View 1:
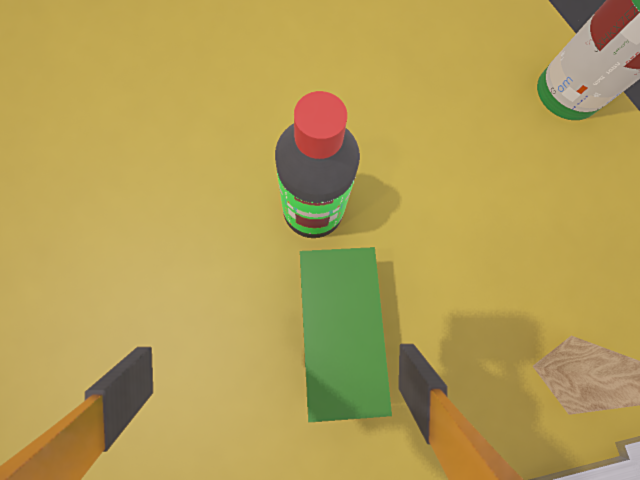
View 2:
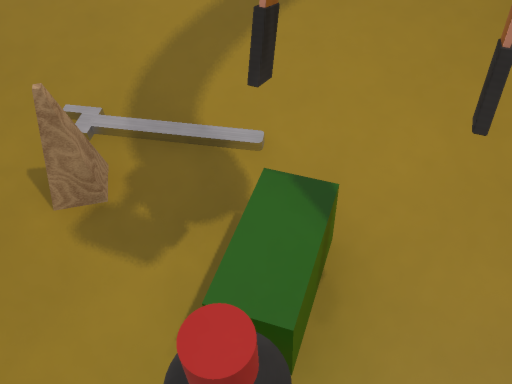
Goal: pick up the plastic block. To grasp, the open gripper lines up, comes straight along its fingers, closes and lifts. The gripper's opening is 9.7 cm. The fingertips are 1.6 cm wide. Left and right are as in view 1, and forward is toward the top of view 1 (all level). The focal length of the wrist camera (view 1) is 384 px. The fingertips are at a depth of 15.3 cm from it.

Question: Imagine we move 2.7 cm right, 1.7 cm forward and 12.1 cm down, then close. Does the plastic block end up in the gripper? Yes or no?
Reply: Yes
